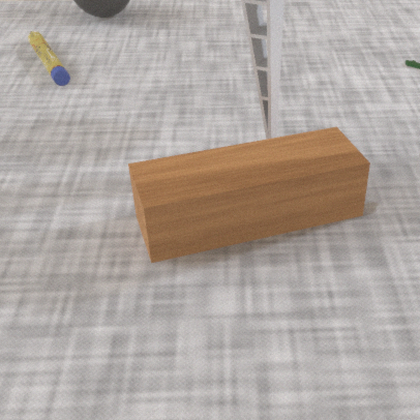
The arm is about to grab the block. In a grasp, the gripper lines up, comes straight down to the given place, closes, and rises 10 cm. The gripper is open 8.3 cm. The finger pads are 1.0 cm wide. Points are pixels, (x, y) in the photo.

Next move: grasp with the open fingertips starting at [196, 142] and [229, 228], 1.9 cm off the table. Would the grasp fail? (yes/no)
no
